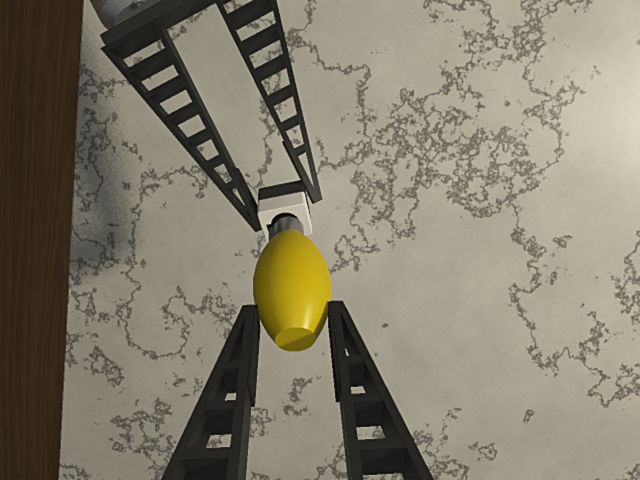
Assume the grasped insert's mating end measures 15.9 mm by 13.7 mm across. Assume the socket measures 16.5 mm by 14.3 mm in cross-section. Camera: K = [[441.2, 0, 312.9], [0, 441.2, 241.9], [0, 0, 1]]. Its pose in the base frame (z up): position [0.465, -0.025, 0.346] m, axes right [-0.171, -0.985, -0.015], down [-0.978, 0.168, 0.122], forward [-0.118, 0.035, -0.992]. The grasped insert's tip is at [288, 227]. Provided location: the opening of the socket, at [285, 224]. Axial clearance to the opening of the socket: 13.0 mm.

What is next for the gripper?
Swing the grasped insert's rear end 5 deg towards the camera, pivoting on its tip. Move the grasped insert 1.4 mm left and 7.3 mm away from the camera. Then guide it straight in.
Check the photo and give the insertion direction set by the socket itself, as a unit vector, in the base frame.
[0.52, 0.00, -0.86]
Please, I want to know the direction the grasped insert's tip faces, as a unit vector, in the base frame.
[0.59, -0.01, -0.81]
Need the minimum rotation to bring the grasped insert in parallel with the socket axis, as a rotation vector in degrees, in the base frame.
[0, 5, 0]
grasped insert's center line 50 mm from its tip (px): [293, 313]
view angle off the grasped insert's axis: 41 deg
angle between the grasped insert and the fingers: 8 deg
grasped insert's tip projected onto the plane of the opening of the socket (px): [287, 211]
